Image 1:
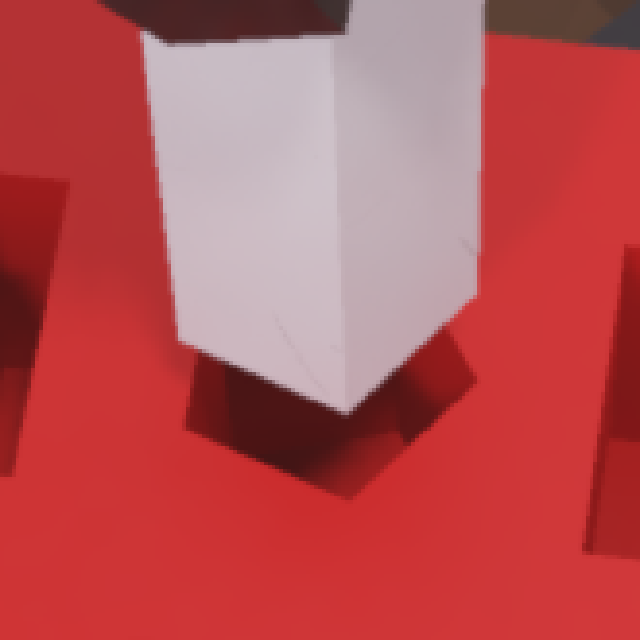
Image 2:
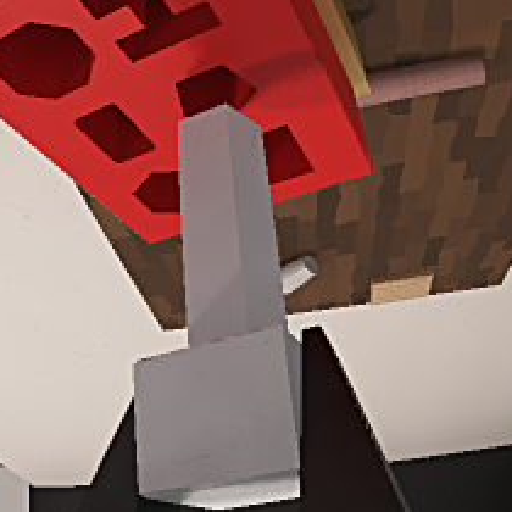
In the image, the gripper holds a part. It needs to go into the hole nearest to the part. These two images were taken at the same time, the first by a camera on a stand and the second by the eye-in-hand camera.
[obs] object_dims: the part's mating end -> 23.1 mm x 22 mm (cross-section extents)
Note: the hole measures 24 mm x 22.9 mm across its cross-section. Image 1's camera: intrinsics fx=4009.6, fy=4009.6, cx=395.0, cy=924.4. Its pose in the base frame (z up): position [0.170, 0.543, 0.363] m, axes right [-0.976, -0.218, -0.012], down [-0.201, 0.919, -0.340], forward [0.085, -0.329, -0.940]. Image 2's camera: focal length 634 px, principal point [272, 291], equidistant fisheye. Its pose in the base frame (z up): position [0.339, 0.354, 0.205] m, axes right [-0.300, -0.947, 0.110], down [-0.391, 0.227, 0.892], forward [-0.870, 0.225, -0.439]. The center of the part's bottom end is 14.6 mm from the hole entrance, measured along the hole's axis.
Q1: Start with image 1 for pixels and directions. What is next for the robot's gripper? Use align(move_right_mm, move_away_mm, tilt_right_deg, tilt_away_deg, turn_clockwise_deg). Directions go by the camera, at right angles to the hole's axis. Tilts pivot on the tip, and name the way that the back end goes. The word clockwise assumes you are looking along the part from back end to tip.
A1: align(-0.2, 0.1, 0, 0, 0)
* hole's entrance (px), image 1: [323, 362]
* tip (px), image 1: [320, 273]
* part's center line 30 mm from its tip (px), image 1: [309, 62]
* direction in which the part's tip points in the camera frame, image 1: [0.01, 0.34, 0.94]
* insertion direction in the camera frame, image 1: [0.01, 0.34, 0.94]
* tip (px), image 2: [217, 133]
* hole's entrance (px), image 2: [214, 95]
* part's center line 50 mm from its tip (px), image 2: [231, 296]
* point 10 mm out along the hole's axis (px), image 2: [216, 120]
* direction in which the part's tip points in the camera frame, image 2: [-0.11, -0.89, 0.44]
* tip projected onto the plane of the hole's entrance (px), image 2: [214, 95]
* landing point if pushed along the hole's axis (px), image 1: [325, 363]
